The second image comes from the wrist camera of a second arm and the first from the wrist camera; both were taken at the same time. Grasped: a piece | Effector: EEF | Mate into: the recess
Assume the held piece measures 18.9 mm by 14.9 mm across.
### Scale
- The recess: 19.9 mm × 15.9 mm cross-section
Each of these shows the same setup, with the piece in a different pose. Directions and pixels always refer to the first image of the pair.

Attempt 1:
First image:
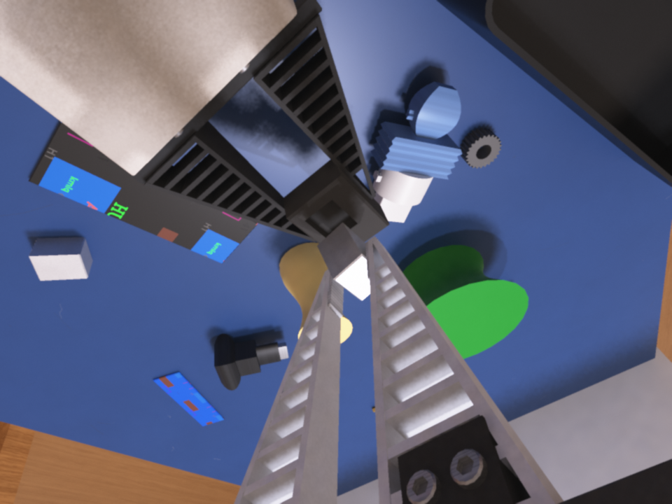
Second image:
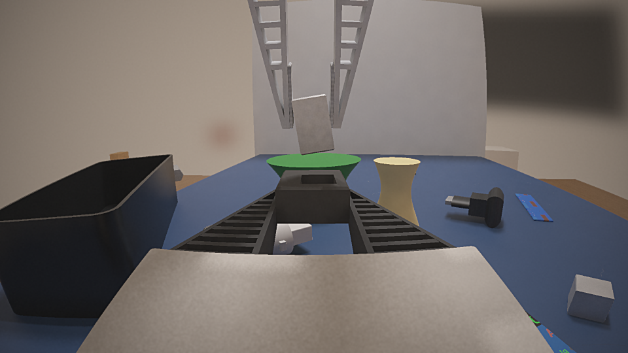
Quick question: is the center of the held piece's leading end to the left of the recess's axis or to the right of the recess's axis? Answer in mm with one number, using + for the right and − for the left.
1
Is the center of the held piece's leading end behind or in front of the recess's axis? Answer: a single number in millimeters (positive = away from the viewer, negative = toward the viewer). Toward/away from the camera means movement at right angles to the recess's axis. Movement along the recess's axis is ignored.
3
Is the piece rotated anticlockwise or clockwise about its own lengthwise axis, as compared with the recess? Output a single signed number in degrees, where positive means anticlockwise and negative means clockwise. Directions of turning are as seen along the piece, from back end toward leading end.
0
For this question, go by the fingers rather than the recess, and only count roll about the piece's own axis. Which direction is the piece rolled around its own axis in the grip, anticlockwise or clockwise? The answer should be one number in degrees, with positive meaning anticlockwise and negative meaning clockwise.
0
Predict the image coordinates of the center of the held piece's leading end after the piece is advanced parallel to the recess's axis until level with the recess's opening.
(336, 225)
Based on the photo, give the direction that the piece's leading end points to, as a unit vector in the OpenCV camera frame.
[-0.30, -0.56, 0.78]

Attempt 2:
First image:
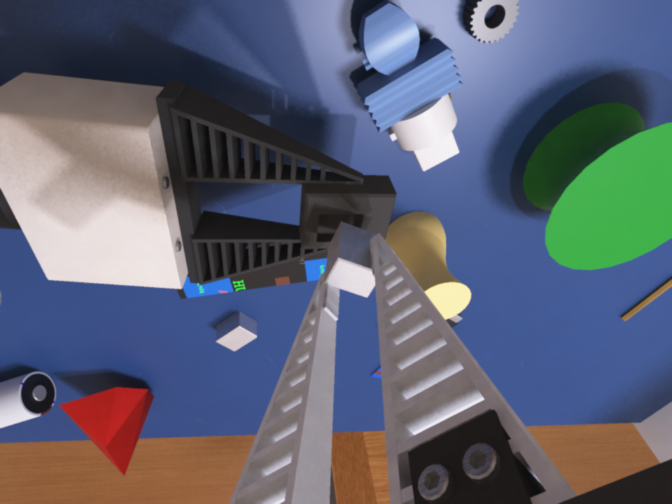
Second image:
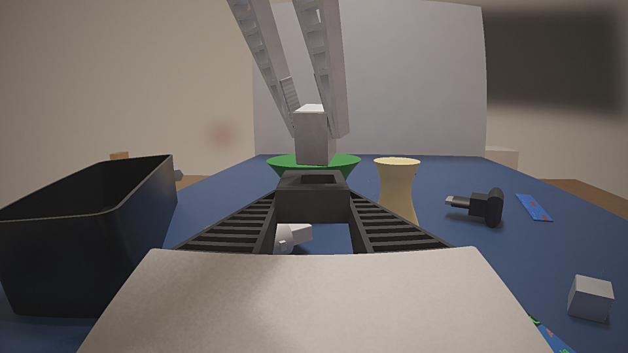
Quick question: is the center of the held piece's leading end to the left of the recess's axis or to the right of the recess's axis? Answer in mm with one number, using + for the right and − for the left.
5
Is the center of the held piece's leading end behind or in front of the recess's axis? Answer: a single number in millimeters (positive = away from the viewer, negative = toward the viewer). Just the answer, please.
1
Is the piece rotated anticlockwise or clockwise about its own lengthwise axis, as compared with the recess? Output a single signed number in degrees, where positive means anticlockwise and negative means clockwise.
-16
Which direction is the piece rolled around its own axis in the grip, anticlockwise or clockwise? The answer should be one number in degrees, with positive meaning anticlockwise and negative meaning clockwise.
28
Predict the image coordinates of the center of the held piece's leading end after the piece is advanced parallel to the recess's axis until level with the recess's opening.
(351, 227)
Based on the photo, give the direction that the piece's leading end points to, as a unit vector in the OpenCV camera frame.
[0.06, -0.64, 0.77]

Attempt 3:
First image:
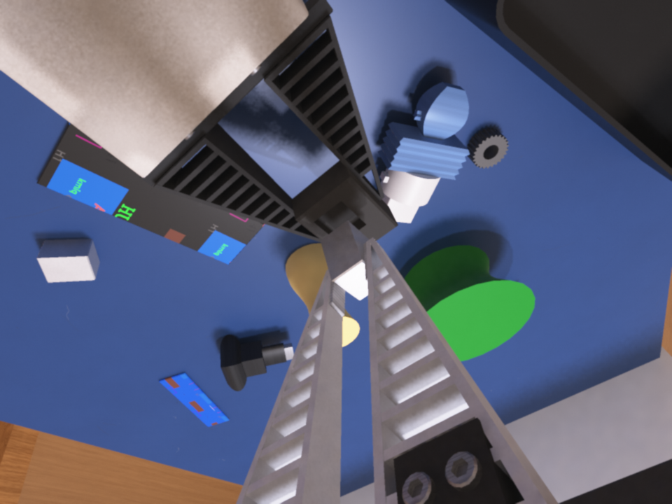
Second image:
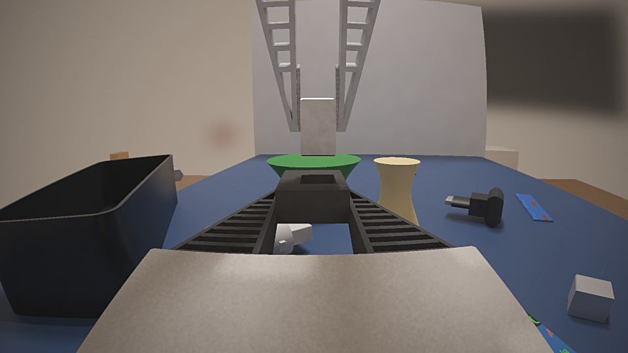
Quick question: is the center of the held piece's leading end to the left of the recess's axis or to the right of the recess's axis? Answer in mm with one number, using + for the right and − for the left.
0
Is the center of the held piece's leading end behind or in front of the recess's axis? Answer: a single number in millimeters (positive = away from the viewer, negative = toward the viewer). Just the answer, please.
0
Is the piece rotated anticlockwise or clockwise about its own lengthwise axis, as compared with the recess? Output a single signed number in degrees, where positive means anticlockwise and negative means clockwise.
0
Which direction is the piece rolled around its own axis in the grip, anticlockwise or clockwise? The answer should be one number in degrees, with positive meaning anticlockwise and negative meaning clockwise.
0
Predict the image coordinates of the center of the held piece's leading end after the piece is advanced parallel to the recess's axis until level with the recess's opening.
(340, 223)
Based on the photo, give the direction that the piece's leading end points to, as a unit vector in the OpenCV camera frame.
[-0.21, -0.68, 0.70]
